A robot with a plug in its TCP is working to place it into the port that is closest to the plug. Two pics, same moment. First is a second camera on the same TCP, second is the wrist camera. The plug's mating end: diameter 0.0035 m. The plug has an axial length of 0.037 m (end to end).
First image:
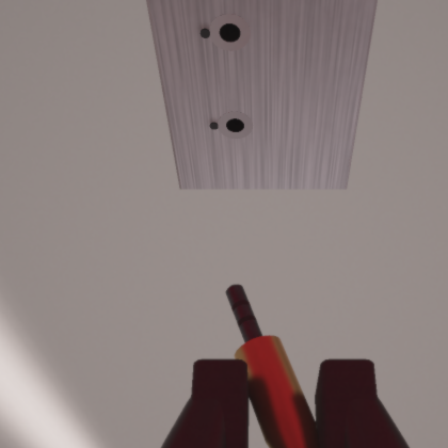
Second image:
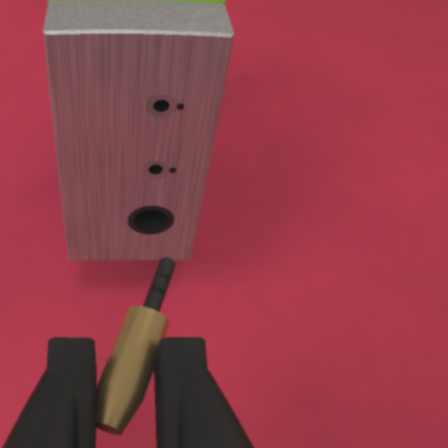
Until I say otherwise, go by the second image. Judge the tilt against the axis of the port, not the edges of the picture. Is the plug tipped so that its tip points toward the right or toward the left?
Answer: Its tip points toward the right.
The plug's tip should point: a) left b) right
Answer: a
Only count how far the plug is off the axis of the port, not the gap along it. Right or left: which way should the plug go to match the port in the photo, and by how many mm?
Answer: Right, 1.4 mm
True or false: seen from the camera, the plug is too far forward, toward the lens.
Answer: False
